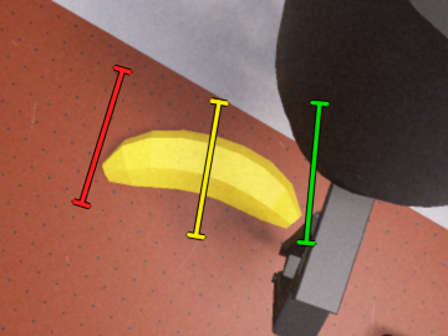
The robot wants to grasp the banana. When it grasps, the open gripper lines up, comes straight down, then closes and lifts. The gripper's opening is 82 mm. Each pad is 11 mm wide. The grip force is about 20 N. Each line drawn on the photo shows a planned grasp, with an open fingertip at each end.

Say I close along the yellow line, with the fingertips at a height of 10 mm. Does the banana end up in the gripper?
Yes
